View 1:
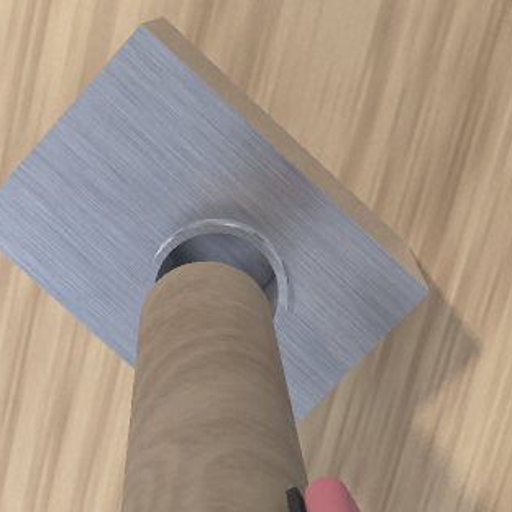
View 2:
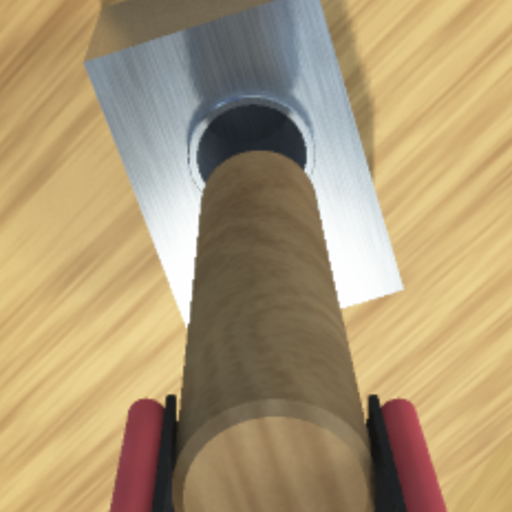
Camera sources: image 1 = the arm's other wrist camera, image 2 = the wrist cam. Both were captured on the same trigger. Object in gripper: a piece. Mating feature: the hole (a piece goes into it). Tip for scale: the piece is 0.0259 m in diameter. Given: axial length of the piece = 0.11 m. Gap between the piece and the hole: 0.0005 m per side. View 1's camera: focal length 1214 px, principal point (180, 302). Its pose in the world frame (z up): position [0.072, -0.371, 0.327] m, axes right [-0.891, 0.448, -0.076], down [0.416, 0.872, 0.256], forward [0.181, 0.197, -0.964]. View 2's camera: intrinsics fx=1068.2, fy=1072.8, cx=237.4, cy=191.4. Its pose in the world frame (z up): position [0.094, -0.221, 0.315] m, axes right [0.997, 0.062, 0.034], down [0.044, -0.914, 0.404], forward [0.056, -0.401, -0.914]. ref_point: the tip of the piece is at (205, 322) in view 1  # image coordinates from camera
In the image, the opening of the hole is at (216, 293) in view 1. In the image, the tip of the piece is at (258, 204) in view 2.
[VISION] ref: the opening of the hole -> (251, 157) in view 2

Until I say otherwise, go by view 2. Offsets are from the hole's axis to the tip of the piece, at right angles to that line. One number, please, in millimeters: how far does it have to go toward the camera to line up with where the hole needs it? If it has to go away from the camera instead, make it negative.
+1.1 mm
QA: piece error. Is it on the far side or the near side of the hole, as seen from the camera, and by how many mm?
Far side, 1.1 mm
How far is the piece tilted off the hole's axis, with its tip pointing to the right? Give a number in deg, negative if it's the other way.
1
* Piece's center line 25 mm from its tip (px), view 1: (208, 370)
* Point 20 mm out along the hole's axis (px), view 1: (211, 318)
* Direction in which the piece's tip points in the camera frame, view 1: [0.00, -0.32, 0.95]
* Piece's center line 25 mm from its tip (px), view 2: (261, 246)
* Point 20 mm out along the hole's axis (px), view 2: (255, 190)
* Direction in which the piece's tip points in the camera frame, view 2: [0.00, -0.32, 0.95]
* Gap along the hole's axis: 25.5 mm
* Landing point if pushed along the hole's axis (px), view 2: (253, 161)
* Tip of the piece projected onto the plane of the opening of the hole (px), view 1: (212, 290)
